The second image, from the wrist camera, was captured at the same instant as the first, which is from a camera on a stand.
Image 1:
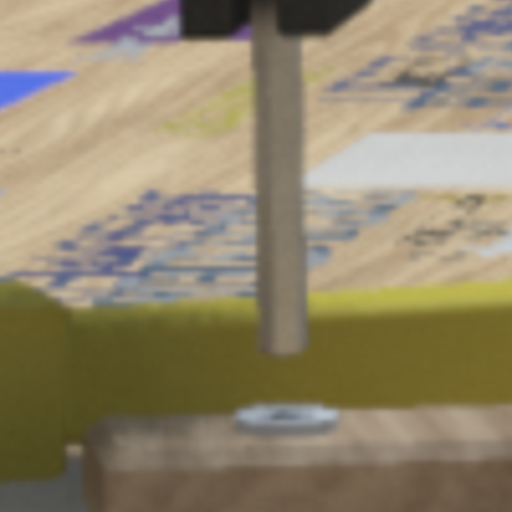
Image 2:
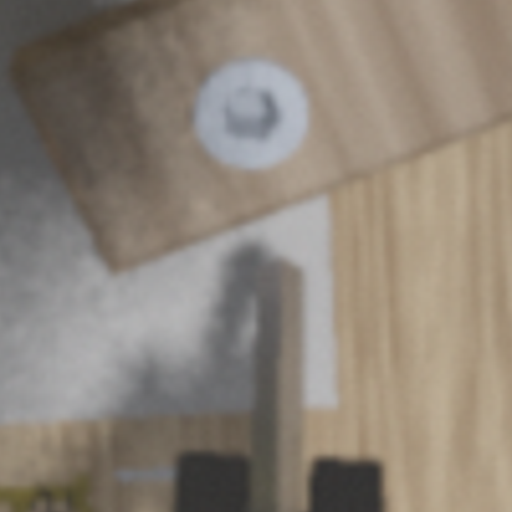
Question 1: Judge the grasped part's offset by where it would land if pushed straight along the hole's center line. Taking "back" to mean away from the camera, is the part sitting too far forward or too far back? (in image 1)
too far forward

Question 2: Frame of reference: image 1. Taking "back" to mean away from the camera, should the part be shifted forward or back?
back

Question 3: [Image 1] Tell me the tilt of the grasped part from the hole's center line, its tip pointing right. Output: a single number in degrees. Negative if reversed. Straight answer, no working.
4

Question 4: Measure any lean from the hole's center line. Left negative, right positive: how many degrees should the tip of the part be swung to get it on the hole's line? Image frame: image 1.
-4°

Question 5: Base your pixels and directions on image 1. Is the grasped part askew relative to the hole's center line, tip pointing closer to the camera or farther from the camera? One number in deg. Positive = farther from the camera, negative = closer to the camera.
6

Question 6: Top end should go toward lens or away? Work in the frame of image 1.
away
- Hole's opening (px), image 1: [286, 414]
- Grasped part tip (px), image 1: [282, 350]
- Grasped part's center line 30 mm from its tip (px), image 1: [278, 91]
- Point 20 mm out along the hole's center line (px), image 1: [295, 244]
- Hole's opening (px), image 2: [251, 116]
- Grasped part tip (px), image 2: [280, 277]
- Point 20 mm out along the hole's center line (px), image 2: [253, 196]
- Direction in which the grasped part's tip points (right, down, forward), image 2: [0.02, -0.57, 0.82]
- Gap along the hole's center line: 10.0 mm
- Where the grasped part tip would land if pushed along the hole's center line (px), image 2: [278, 235]
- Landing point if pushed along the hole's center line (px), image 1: [278, 436]
